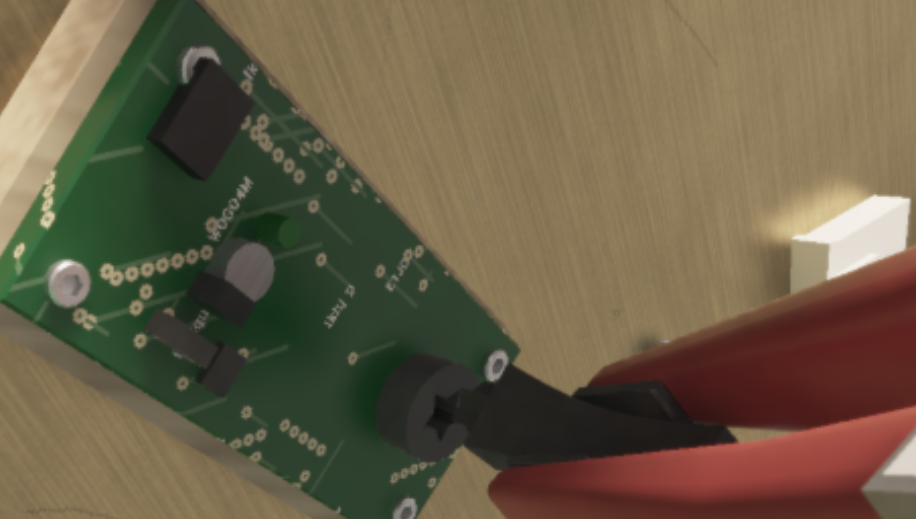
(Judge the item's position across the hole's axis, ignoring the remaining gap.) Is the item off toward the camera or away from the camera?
toward the camera
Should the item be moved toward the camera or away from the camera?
away from the camera
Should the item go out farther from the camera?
Yes
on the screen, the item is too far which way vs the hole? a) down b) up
b
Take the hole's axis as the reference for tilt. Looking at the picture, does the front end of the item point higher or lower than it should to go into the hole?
lower
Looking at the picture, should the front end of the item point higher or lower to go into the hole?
higher
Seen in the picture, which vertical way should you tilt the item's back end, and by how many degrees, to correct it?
Down, 2°
